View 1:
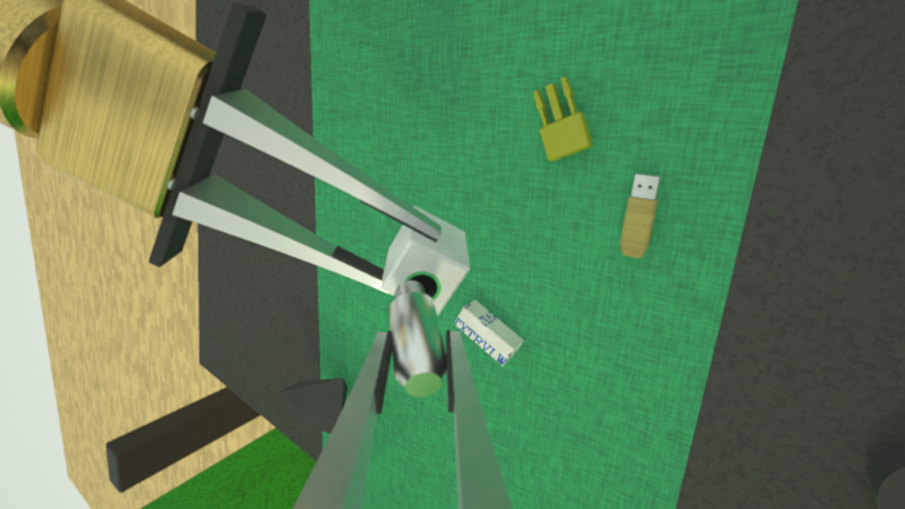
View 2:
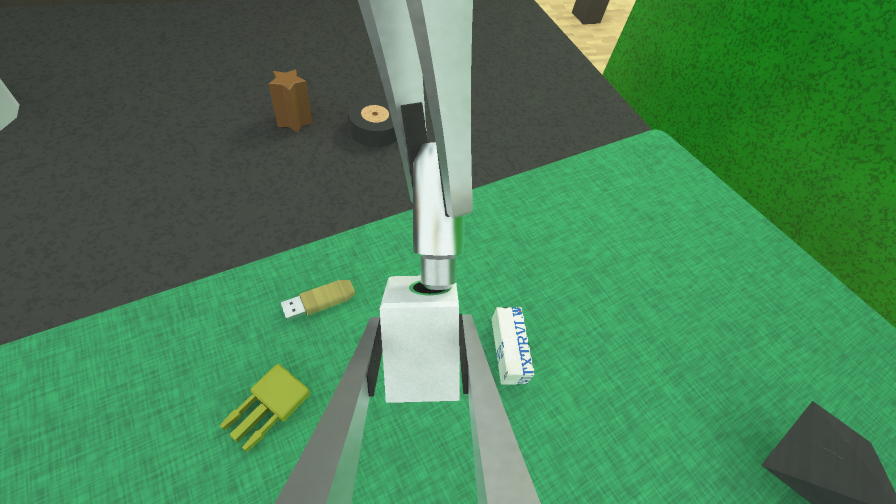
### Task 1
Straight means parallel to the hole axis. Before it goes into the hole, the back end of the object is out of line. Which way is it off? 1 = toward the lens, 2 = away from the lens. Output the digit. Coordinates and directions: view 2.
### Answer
2
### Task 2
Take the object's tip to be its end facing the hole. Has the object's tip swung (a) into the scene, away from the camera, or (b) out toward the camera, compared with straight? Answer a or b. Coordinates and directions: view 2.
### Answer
b
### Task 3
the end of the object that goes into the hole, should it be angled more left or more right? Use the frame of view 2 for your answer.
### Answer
right
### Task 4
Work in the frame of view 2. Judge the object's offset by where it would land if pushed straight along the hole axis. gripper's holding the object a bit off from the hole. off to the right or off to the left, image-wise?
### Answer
to the right
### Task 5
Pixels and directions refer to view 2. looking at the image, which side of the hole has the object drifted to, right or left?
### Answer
right
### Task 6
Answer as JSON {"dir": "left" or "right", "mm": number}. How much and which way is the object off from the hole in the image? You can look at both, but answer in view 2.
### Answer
{"dir": "right", "mm": 3}
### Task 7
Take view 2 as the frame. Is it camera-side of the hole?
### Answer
Yes.
